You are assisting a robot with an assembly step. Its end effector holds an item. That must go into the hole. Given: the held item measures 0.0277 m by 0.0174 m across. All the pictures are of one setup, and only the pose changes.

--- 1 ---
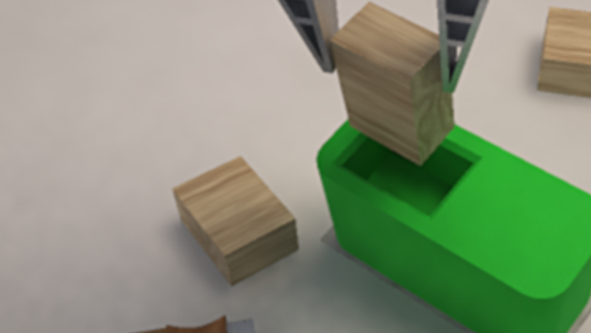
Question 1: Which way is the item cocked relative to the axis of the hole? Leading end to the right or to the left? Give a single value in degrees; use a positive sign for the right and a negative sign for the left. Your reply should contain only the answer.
2

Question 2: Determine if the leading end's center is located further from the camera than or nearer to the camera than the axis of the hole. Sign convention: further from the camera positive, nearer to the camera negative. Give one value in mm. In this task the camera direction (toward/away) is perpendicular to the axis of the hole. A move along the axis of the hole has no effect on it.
7.9

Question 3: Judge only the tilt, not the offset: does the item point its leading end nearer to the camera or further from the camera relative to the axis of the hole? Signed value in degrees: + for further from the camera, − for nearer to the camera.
0

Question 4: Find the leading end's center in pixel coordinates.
[401, 126]

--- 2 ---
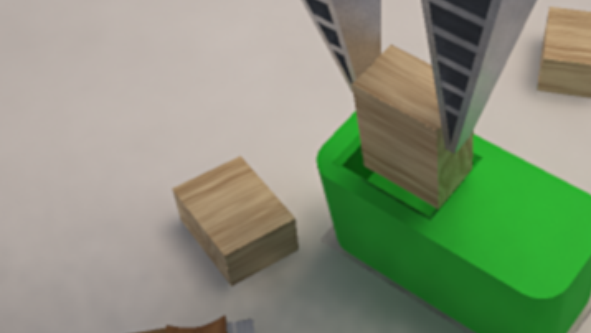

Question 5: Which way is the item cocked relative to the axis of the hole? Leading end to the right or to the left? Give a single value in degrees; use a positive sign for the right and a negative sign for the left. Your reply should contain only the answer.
-1

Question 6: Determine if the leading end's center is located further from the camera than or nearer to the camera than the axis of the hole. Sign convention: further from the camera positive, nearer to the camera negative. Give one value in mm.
-5.7

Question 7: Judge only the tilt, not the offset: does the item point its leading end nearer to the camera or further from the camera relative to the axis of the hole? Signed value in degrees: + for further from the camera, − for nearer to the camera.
1

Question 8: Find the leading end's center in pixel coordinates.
[417, 167]

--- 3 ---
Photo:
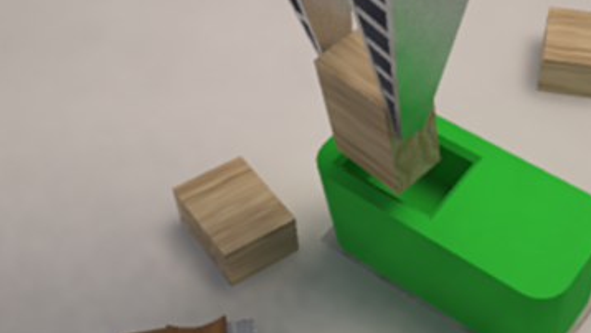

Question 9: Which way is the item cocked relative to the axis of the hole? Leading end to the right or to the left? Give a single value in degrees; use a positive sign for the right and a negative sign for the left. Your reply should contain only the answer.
1

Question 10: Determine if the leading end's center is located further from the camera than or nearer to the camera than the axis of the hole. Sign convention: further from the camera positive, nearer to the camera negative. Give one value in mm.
-1.0

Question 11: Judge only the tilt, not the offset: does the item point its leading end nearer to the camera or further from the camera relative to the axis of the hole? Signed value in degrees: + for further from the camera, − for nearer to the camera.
-2

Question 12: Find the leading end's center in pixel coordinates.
[387, 154]

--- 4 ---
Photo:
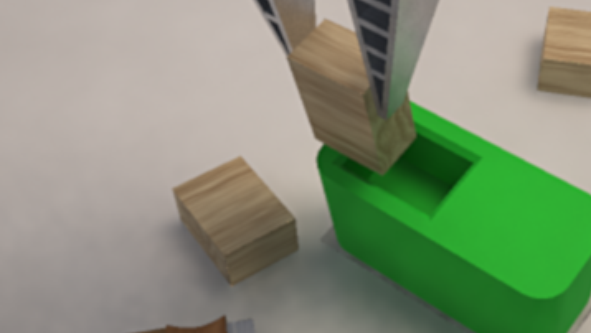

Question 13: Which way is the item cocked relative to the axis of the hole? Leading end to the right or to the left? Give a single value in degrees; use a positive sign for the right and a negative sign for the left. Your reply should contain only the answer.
3

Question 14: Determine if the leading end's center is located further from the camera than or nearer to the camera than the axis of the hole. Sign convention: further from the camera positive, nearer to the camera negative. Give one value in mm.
10.4

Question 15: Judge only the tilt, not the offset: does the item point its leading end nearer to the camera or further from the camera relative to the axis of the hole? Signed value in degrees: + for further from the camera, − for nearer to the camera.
0

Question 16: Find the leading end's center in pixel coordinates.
[365, 137]

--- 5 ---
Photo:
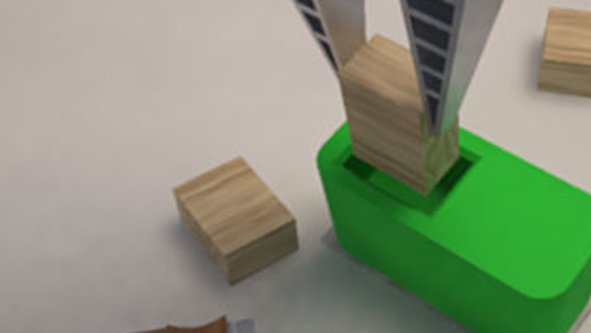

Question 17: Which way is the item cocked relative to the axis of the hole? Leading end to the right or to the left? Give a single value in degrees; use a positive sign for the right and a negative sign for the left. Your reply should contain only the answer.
0

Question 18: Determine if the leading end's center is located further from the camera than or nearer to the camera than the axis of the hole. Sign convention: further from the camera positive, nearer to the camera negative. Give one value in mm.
0.0

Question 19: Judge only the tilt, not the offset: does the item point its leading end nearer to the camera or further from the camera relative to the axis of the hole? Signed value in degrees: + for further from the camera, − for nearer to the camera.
0

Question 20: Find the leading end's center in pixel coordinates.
[406, 155]

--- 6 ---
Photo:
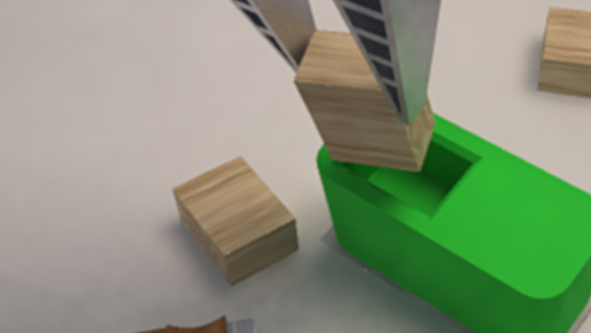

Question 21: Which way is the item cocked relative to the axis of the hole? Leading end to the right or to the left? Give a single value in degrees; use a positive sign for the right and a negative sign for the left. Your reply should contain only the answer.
7

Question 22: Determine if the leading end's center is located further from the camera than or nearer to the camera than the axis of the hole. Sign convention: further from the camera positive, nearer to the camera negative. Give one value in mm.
-0.8

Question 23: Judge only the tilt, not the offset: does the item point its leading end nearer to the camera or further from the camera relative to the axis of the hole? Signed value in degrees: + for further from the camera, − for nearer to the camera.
2

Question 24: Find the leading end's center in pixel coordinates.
[383, 141]

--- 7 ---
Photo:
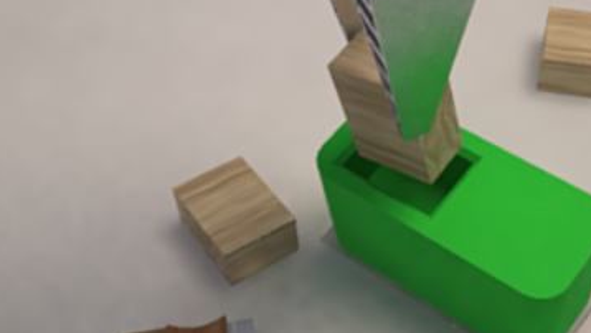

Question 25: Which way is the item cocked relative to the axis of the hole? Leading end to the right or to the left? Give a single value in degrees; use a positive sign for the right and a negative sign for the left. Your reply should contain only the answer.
7

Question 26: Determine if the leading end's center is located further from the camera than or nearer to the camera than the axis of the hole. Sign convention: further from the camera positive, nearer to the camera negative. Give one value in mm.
1.8

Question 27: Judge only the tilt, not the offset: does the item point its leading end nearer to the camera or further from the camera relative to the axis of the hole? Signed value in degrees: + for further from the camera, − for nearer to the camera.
-6

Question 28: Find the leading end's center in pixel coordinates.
[410, 149]

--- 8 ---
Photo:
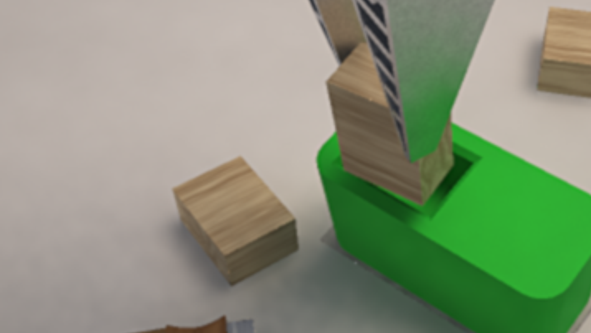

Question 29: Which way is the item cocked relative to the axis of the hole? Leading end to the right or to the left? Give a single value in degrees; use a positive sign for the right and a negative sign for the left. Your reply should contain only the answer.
0

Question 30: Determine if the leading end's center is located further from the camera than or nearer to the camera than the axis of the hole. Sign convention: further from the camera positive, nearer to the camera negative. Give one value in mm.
-7.2

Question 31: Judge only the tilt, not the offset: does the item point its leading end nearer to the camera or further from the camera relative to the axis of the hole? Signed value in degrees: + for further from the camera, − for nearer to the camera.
-3

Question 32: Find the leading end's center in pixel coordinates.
[398, 167]
